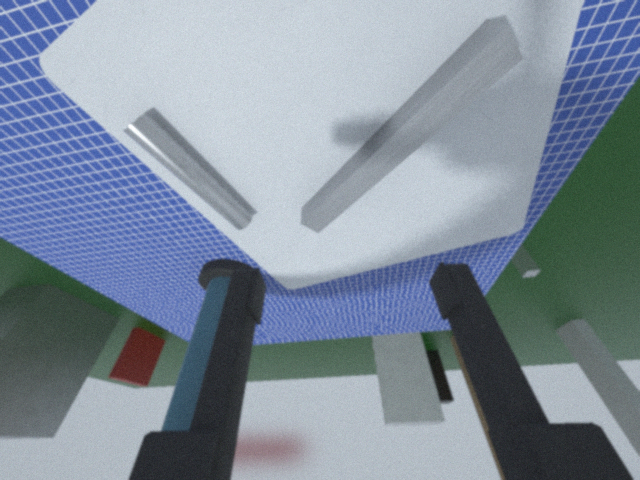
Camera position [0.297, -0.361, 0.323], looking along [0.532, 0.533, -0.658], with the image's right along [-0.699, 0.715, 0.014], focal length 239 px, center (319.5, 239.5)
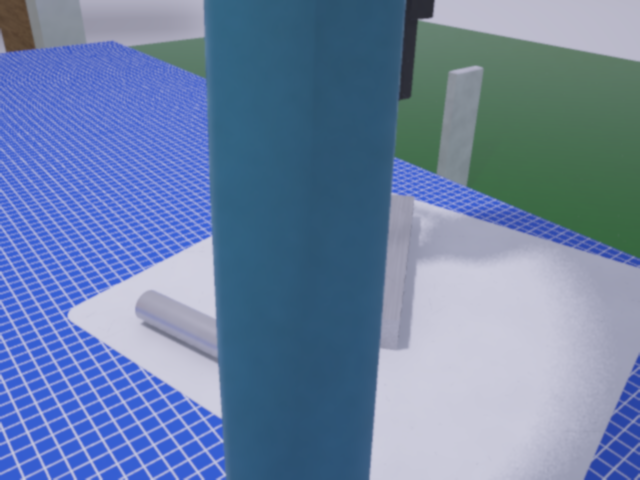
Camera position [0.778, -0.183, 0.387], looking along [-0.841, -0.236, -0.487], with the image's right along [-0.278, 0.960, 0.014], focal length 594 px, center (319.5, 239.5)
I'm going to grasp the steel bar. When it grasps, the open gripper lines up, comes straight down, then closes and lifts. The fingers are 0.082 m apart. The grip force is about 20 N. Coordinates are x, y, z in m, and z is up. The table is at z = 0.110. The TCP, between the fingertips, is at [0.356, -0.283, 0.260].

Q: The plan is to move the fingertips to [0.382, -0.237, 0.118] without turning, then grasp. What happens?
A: It swings in the fingers, since they grip too far from its center of mass.
